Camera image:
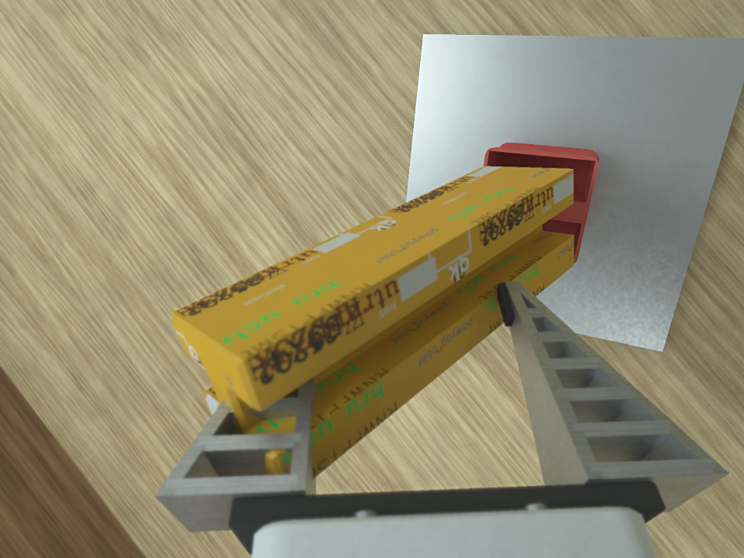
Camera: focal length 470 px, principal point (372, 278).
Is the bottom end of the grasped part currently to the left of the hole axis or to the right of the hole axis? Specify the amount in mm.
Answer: right, 0.3 mm
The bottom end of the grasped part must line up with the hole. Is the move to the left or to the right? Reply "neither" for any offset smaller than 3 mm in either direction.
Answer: neither
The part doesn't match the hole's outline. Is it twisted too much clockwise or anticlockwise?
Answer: anticlockwise
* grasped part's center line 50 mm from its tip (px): (450, 261)
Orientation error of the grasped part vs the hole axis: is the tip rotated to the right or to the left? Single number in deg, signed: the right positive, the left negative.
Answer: 24
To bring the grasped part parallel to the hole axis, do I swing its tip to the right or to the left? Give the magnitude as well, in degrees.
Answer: left, 24°
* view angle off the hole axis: 8°
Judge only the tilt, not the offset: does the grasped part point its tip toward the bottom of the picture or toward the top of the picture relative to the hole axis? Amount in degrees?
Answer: up, 14°
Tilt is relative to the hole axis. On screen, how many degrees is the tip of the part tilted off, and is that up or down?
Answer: 14°, up
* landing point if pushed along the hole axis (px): (531, 209)
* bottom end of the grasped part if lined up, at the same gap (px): (528, 209)
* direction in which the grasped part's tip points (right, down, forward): [0.72, -0.41, 0.56]
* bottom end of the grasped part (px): (528, 213)
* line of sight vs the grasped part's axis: 36°
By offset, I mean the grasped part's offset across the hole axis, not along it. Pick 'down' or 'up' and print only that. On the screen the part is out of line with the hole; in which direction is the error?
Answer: down
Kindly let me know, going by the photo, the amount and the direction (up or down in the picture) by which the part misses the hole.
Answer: Down, 1.4 mm
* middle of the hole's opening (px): (531, 206)
